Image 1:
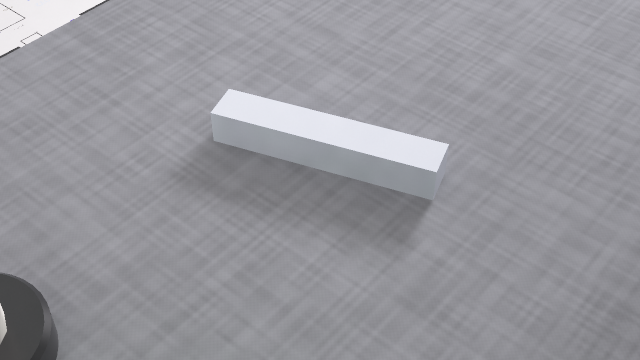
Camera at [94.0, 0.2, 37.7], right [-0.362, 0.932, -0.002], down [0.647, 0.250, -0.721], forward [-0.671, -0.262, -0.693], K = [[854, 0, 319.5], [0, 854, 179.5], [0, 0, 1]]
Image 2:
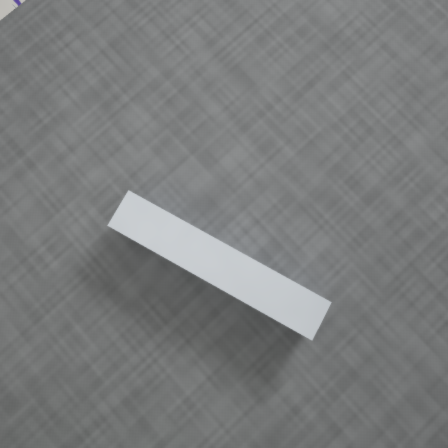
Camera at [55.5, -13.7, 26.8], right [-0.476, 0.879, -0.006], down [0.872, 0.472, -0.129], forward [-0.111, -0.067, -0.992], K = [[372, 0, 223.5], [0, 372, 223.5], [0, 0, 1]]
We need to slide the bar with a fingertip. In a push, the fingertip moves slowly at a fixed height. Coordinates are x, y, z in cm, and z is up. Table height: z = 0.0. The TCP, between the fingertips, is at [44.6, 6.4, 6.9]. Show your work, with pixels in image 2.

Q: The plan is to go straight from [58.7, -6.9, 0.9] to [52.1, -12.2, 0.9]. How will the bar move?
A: Center of mass: [218, 263]
Path: [292, 363] to [267, 238]
Looking along the push, its line passes 3.7 cm right of the center of mass.
Pushing on the right turns it counterclockwise.
Answer: It slides, and turns counterclockwise by about 40° (seen from above).
